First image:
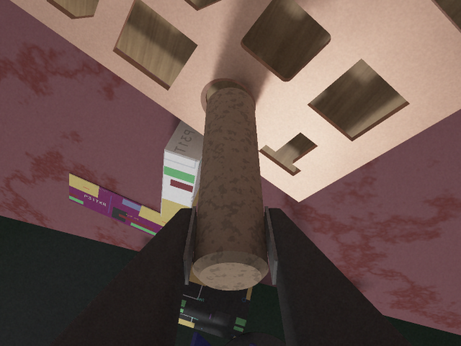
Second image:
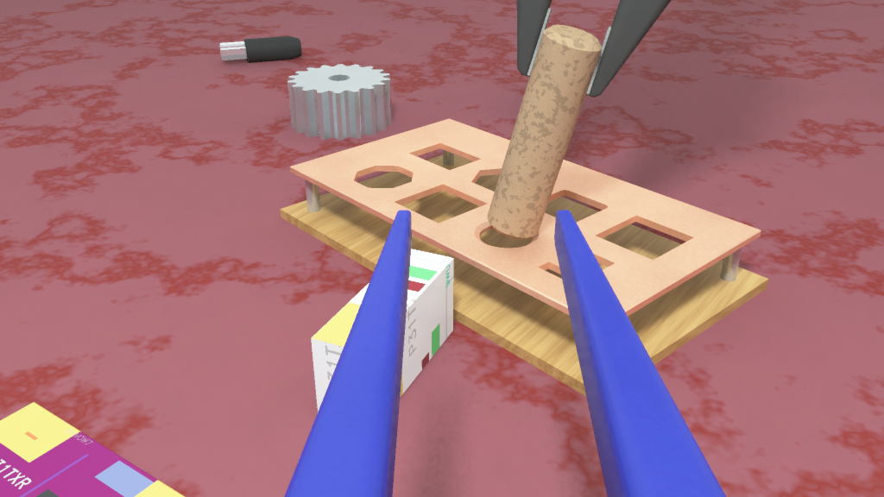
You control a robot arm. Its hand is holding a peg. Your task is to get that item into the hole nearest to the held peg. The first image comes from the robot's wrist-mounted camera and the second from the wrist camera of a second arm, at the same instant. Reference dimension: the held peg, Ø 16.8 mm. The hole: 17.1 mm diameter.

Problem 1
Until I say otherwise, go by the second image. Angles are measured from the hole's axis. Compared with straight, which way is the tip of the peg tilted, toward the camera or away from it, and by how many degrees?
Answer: Away from the camera, 2°
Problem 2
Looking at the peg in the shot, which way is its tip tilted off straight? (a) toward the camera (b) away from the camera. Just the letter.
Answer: b
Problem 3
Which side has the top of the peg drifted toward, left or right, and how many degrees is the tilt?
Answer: Right, 14°
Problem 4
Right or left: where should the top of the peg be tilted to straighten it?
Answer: left
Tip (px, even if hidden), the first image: [230, 105]
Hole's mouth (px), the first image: [227, 104]
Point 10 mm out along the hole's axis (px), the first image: [220, 120]
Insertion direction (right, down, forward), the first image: [0.24, -0.70, 0.67]
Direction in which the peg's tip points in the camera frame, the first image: [0.00, -0.73, 0.68]
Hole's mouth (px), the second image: [506, 232]
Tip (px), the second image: [511, 227]
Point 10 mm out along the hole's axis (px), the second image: [507, 204]
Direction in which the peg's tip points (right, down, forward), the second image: [-0.24, 0.83, 0.51]
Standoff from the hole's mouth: 1.8 mm
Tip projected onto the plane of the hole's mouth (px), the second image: [511, 232]
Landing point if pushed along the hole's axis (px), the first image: [231, 103]
